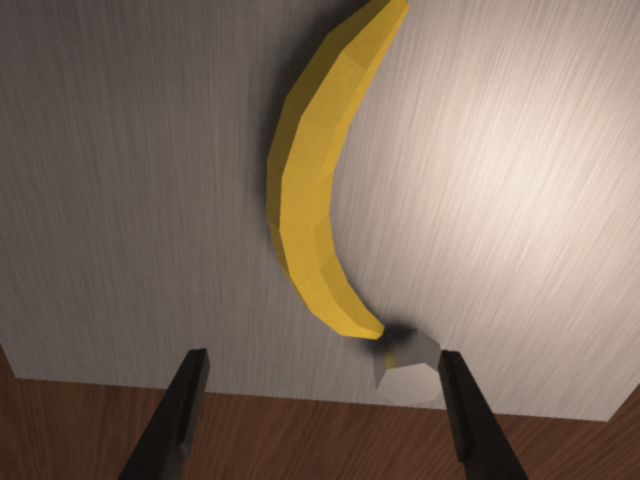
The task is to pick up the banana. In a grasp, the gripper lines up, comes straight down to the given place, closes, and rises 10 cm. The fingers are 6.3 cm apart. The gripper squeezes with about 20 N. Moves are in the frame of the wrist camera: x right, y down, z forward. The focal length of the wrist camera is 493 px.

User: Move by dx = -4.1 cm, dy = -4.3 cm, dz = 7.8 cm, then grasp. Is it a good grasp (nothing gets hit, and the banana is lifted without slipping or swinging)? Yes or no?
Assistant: No

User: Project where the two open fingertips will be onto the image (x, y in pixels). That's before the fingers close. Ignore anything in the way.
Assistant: (153, 214) and (299, 215)

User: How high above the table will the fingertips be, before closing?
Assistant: 1.1 cm
